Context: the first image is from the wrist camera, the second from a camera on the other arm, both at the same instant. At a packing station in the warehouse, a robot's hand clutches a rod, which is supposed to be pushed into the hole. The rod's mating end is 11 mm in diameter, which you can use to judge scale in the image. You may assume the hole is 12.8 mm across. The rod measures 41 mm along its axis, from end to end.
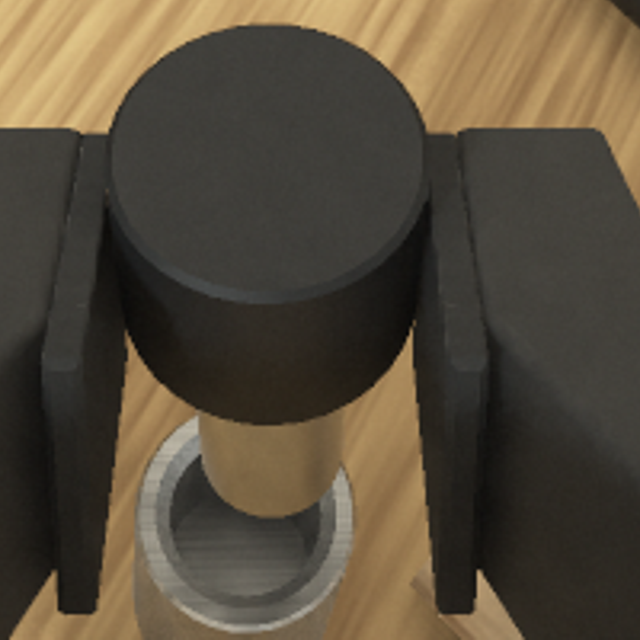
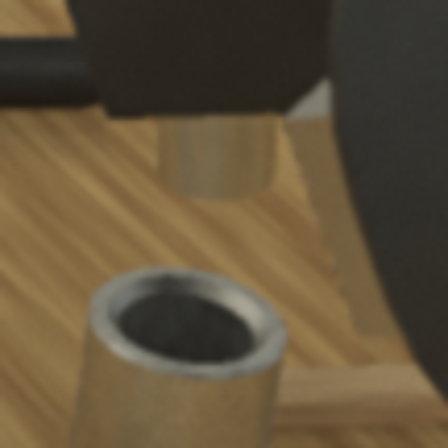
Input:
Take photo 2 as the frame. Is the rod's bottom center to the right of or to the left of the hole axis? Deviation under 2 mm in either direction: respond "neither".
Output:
neither
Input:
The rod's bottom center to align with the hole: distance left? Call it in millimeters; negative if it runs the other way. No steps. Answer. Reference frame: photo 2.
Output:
+0.5
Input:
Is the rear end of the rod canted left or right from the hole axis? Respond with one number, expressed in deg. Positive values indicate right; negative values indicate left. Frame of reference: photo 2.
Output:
-7
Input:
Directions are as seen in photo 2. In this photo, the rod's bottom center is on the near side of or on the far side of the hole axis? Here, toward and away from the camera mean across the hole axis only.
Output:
far side
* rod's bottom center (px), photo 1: (271, 445)
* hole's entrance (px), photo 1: (246, 510)
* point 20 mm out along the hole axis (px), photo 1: (260, 426)
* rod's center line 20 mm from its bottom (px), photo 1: (269, 316)
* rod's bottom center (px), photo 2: (216, 169)
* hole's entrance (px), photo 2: (187, 319)
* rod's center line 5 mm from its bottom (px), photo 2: (217, 123)
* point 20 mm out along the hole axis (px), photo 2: (215, 138)
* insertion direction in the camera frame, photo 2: [-0.04, 0.89, 0.45]
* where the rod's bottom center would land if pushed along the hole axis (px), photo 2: (194, 314)
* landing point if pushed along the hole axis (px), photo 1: (259, 512)
